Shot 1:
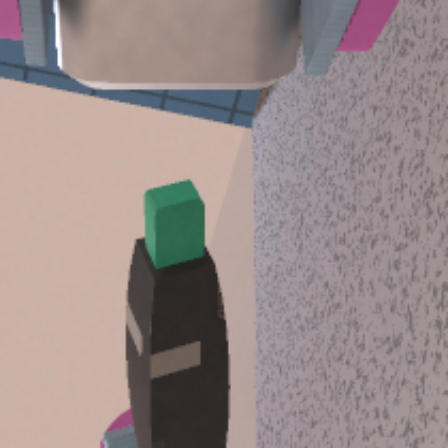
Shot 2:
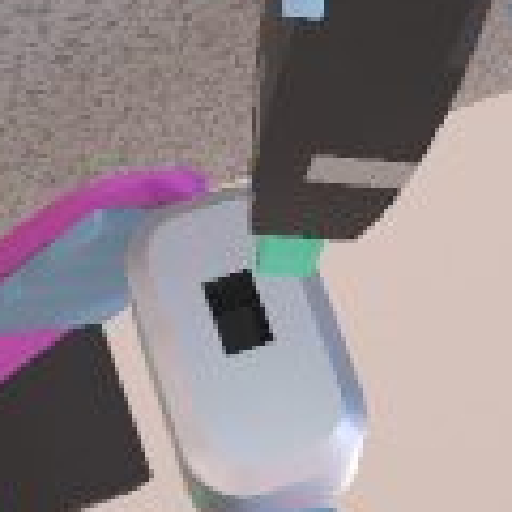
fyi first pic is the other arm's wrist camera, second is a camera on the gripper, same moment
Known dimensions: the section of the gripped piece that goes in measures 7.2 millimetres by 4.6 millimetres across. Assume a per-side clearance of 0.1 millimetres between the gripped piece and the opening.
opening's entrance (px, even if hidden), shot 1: (189, 63)
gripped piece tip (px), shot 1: (173, 193)
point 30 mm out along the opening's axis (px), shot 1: (189, 255)
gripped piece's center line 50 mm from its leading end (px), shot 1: (177, 420)
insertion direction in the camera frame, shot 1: [-0.03, -0.90, -0.43]
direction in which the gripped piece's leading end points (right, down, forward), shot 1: [-0.05, -0.84, -0.54]
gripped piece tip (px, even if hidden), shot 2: (283, 239)
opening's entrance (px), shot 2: (237, 312)
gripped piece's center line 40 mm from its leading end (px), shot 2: (365, 8)
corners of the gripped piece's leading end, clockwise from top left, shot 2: (261, 203), (307, 207), (305, 276), (258, 272)
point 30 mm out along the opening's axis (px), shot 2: (237, 193)
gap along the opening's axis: 22.2 mm
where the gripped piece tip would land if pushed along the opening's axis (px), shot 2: (278, 322)
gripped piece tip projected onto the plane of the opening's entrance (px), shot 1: (172, 50)

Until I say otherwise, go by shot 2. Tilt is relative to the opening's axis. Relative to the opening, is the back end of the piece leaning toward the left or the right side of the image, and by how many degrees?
Toward the right side, 7 degrees

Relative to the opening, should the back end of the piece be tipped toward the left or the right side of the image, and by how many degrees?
Toward the left side, 7 degrees

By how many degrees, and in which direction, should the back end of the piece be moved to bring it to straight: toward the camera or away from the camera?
3°, toward the camera

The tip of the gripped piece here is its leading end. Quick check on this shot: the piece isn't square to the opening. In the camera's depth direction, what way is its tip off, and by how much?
Toward the camera, 3°

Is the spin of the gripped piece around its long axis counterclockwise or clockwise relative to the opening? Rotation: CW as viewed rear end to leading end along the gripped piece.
clockwise

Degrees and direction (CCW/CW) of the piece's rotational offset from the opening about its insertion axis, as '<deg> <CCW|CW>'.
21 CW

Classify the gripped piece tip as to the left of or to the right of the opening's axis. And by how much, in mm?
right, 3.8 mm

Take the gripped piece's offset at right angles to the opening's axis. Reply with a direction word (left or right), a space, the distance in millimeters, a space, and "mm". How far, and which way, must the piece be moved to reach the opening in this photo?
left 3.8 mm

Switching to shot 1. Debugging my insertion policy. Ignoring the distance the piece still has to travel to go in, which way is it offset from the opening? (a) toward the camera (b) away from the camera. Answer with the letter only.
b

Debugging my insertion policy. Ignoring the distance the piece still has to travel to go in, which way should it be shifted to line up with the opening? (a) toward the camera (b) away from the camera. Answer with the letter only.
a
